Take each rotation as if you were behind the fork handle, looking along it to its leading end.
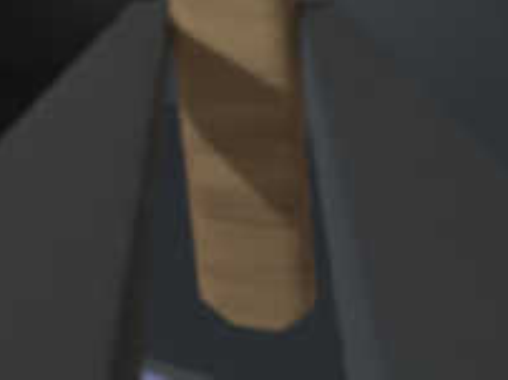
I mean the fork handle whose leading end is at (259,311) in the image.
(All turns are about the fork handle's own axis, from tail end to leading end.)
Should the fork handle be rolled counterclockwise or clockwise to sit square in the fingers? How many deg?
counterclockwise, 11°
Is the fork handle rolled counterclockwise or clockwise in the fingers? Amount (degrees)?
clockwise, 11°
